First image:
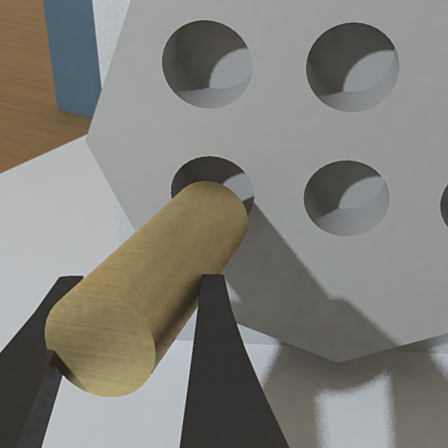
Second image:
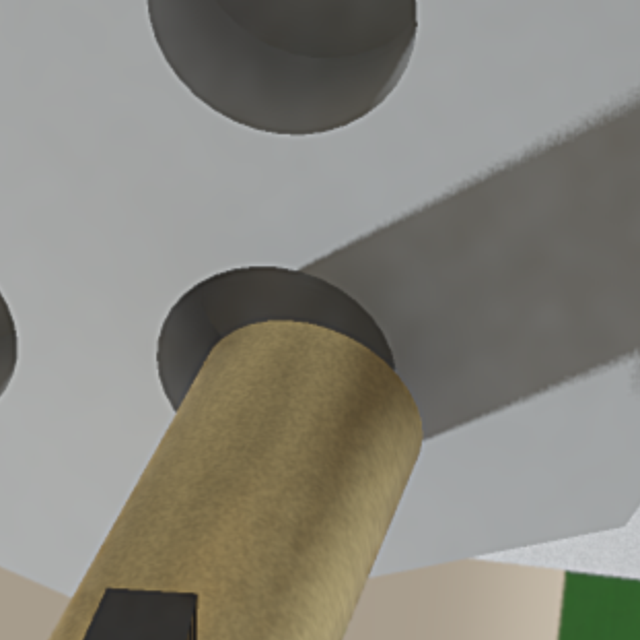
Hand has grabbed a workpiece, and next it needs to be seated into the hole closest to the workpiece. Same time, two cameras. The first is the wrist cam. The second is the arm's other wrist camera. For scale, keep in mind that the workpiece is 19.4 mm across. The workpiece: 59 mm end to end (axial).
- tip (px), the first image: [209, 219]
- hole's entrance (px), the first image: [212, 194]
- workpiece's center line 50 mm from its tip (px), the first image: [123, 317]
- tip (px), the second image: [310, 413]
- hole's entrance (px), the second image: [276, 372]
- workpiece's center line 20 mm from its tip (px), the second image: [227, 583]
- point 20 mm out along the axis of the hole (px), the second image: [227, 512]
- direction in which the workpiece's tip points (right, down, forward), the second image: [0.24, -0.65, 0.72]
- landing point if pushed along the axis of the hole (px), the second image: [321, 378]
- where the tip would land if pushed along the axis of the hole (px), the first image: [212, 208]

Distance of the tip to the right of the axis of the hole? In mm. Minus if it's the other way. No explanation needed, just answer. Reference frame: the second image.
3.8

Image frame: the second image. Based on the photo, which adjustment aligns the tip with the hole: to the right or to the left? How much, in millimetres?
left, 3.8 mm

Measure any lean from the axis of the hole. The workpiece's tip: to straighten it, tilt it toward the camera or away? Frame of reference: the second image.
Away, by 9.7°.

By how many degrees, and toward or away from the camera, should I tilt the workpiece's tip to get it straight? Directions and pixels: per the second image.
9.7 degrees, away from the camera.

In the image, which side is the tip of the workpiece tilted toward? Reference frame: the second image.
Right
